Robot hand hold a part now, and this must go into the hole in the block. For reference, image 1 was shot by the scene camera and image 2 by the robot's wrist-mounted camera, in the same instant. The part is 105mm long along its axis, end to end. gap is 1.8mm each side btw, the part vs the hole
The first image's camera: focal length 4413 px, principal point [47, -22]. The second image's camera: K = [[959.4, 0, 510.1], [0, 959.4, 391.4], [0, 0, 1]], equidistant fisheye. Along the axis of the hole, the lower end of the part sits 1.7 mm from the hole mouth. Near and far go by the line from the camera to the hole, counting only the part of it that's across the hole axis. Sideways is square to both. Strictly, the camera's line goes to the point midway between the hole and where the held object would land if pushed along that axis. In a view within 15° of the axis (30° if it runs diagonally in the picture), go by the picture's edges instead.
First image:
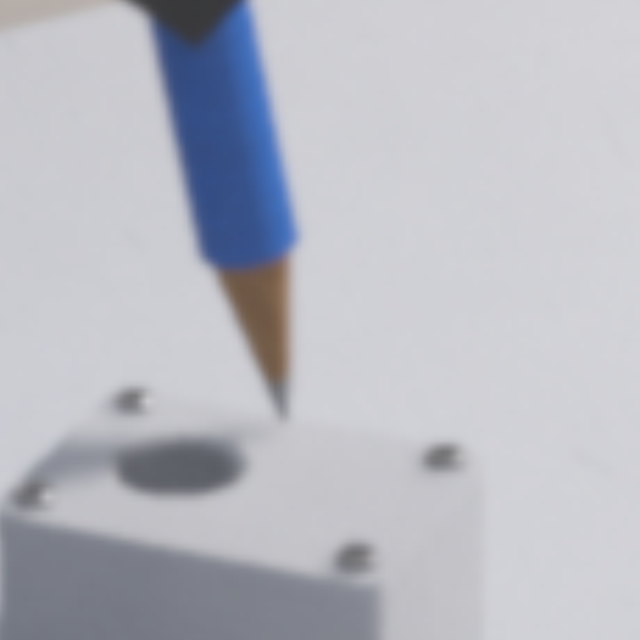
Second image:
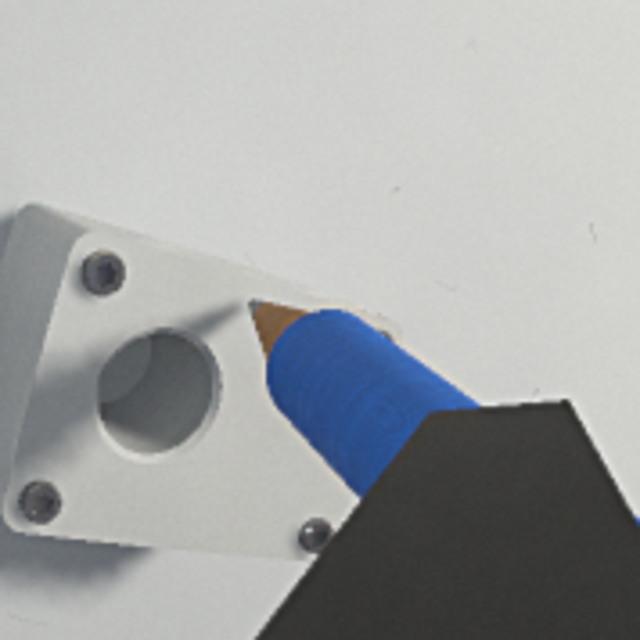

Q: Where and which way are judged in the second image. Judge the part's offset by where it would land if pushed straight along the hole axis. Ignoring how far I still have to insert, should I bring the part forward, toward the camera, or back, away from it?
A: I should bring it forward.

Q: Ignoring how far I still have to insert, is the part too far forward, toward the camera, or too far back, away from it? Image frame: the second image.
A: It's too far back.

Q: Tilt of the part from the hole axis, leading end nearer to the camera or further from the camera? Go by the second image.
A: further

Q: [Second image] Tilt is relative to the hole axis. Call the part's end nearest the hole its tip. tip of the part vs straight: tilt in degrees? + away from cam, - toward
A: +6°

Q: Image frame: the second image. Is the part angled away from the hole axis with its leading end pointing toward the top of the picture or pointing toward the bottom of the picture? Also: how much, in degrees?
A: up, 8°

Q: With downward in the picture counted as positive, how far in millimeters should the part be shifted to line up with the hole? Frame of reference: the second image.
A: +19.7 mm

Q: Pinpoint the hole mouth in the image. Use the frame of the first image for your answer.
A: [179, 465]

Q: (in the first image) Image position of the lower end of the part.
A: [285, 418]

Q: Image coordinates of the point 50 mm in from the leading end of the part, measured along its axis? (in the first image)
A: [223, 126]

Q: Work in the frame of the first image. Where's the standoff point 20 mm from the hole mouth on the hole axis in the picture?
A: [175, 344]

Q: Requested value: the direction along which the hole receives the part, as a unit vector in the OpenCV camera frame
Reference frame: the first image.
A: [0.03, 0.94, 0.34]

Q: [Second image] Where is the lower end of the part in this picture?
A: [253, 304]

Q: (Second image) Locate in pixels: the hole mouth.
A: [159, 396]

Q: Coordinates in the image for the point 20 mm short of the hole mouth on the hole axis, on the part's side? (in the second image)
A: [214, 439]

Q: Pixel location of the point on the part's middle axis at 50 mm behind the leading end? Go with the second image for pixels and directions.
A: [391, 428]

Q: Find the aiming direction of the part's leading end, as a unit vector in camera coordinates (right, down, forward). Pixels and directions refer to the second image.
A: [-0.53, -0.35, 0.77]

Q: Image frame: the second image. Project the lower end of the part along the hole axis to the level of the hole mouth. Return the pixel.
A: [248, 301]

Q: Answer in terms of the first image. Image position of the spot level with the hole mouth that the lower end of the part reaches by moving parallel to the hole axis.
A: [285, 428]
